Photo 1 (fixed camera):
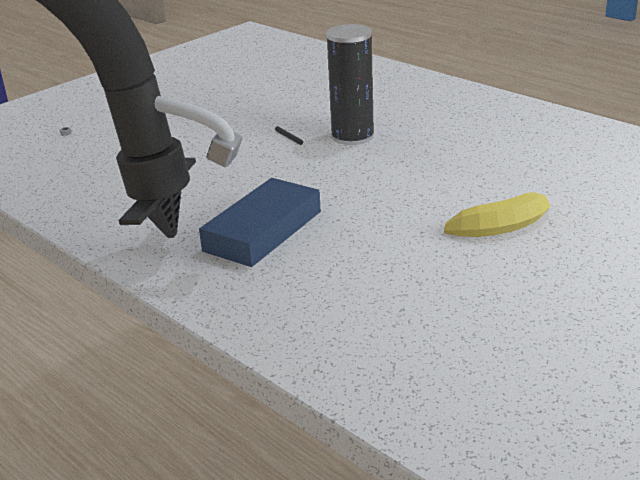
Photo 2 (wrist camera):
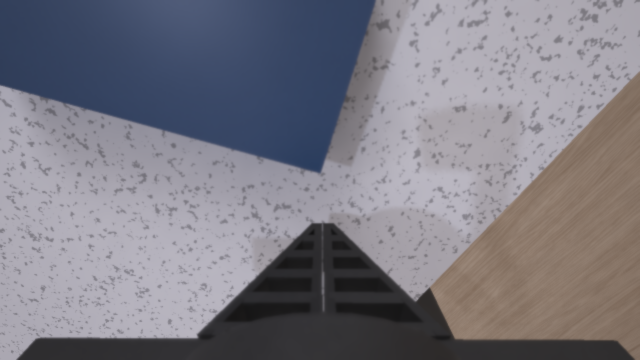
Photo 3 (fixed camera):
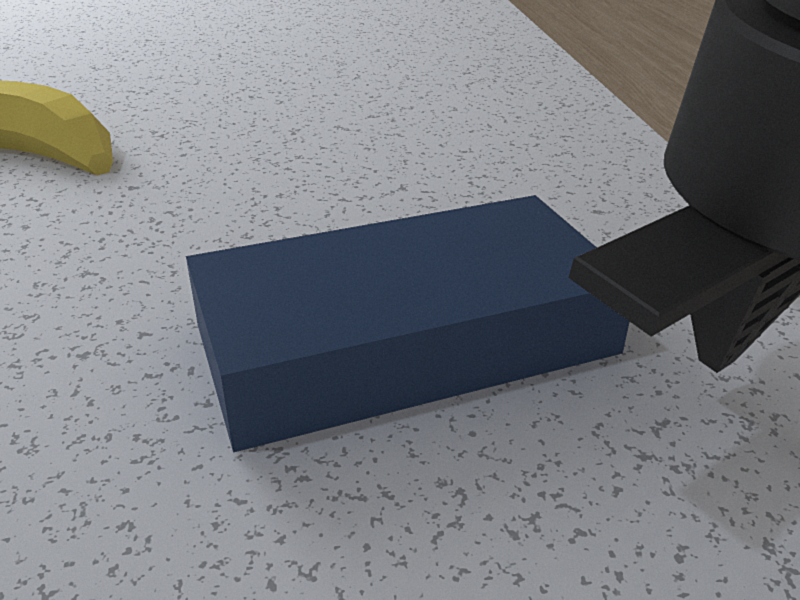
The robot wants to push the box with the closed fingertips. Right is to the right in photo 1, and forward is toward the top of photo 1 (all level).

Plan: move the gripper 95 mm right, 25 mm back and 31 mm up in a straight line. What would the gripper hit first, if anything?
The box
